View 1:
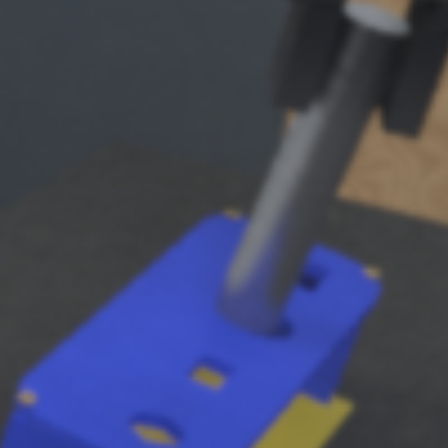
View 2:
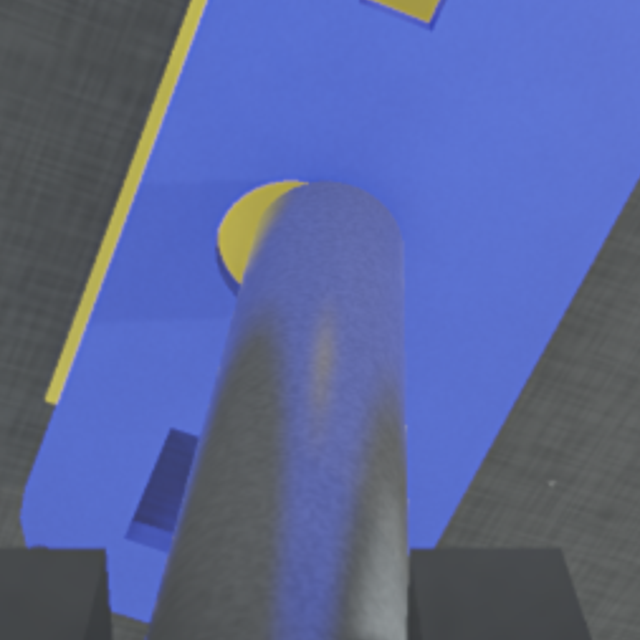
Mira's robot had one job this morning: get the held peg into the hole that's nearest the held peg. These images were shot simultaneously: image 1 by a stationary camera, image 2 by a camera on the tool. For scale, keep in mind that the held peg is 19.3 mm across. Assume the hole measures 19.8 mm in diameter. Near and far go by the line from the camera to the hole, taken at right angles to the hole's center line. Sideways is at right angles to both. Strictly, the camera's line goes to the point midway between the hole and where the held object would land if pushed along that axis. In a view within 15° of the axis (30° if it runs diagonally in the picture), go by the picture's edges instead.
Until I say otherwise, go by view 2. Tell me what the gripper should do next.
Tilt the held peg's tail end 4° to the right, pivoting on its tip. Move the held peg 4.6 mm to the left and 0.7 mm further from the camera. Then push it straight in.
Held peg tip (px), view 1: (246, 315)
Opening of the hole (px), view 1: (260, 320)
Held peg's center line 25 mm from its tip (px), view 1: (278, 241)
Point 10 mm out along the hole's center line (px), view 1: (271, 290)
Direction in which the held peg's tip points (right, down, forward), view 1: [-0.25, 0.84, 0.47]
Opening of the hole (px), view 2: (292, 252)
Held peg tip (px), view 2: (327, 250)
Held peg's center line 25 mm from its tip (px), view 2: (314, 356)
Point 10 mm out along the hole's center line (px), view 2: (290, 288)
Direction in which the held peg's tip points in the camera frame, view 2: [0.08, -0.38, 0.92]
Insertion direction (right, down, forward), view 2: [0.02, -0.37, 0.93]
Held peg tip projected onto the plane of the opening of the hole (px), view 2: (327, 248)
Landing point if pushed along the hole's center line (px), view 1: (245, 317)
